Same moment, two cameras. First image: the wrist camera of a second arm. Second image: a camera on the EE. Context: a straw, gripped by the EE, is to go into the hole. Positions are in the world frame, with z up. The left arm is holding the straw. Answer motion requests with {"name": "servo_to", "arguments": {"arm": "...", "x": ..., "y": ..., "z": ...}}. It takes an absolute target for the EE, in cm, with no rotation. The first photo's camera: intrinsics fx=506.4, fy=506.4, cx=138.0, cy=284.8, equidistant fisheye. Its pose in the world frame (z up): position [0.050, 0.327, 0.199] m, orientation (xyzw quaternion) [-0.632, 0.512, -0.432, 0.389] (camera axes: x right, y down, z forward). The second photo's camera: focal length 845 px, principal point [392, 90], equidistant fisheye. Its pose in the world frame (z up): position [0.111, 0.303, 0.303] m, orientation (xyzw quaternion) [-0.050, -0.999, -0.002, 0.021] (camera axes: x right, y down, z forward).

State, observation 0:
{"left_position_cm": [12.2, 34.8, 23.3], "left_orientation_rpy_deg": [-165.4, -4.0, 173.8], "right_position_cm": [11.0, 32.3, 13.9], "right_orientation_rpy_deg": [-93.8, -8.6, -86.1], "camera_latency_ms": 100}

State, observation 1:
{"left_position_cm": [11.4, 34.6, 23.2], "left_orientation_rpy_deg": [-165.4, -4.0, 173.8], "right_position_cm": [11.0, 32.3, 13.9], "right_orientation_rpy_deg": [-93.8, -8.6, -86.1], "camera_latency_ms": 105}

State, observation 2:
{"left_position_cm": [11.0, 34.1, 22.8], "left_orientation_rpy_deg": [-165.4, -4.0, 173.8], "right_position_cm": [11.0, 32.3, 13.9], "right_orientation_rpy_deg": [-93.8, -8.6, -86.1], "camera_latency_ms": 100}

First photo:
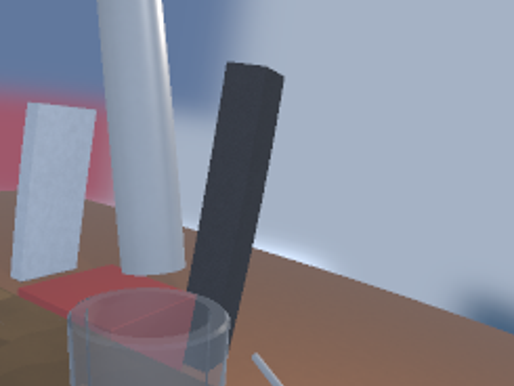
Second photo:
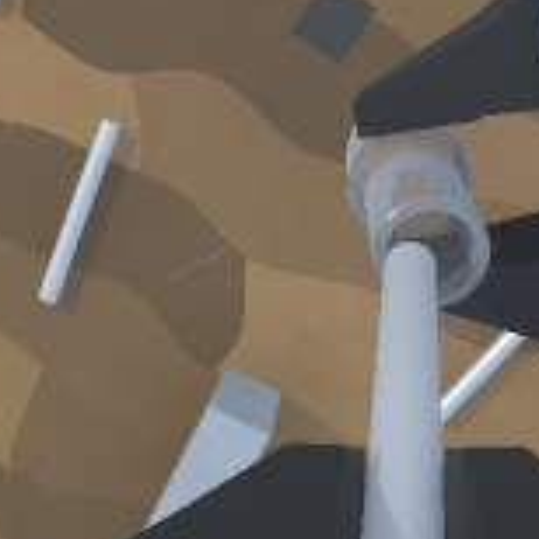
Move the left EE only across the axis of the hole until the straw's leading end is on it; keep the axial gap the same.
{"name": "servo_to", "arguments": {"arm": "left", "x": 10.6, "y": 34.1, "z": 22.8}}

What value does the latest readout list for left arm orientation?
[-165.4, -4.0, 173.8]
